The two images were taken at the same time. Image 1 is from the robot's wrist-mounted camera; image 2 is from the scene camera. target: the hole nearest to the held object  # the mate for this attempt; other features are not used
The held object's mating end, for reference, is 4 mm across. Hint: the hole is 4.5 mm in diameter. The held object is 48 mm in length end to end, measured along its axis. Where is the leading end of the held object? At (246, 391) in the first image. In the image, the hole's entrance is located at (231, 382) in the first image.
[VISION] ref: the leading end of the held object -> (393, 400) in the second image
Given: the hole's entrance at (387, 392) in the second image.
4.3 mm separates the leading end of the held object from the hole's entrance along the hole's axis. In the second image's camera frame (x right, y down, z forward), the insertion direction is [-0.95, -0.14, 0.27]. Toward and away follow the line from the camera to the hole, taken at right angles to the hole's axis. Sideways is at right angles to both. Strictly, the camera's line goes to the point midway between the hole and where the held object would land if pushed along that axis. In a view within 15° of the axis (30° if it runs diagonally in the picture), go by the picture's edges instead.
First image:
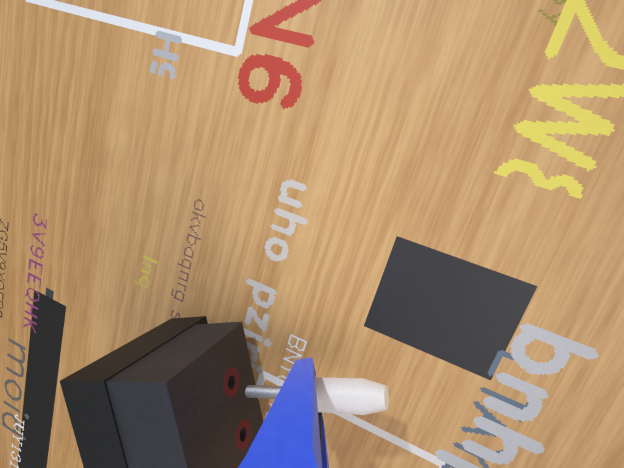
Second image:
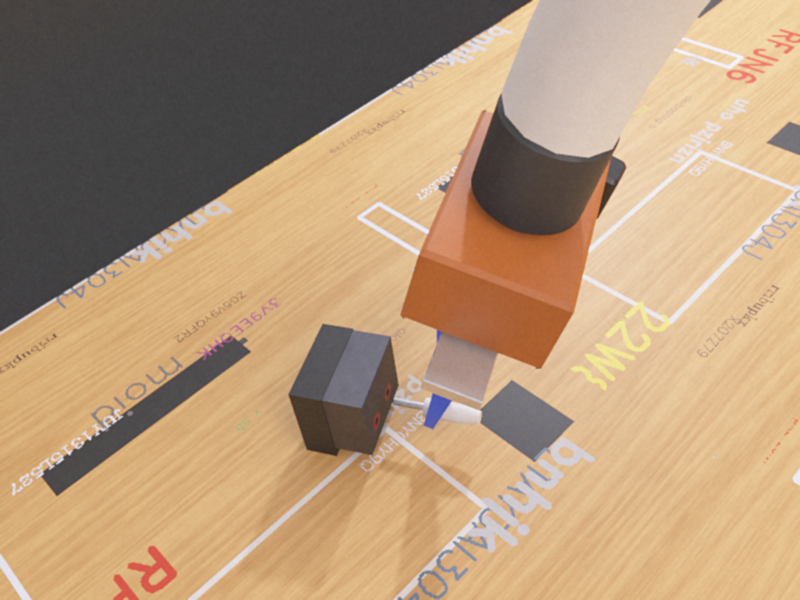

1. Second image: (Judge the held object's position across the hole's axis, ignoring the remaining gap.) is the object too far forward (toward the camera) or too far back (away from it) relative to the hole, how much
too far forward, 1.2 mm

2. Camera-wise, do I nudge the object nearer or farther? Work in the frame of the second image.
farther

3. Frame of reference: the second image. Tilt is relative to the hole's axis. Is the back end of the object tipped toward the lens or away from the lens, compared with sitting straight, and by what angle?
Toward the lens, 1.6°

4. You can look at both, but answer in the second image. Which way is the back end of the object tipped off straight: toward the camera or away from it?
The back end is tipped toward the camera.
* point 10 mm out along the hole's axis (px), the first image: (257, 382)
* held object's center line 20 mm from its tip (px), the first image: (300, 393)
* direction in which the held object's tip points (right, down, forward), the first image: [-0.93, 0.11, 0.36]
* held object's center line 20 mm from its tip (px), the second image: (429, 407)
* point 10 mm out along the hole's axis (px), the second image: (405, 395)
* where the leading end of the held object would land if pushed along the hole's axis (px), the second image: (385, 399)
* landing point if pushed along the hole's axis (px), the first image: (236, 391)
